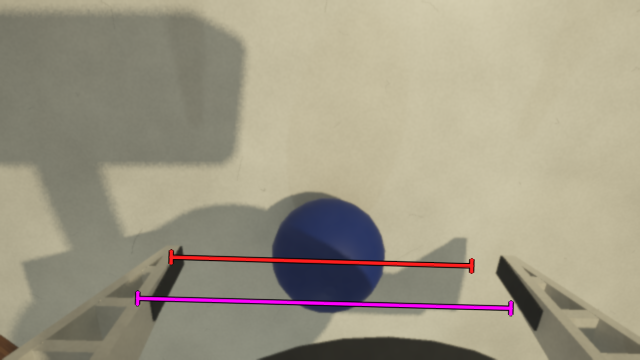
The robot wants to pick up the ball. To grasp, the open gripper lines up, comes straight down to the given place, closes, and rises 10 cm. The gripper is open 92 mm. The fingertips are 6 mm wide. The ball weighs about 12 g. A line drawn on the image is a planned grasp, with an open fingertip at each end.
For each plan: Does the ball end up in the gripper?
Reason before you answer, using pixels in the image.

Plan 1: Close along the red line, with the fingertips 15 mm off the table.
Open fingertips: [171, 257] and [471, 265]
Way in: clear.
The fingers overlap it by 18 mm from their tips.
Width at the pads: 32 mm
Once gripped, the pads press on it head-on.
Weight: about 12 g
Center of mass: [328, 254], 4 mm horizontally from the middle of where it's gripped
The pads can hold that.
Answer: Yes.
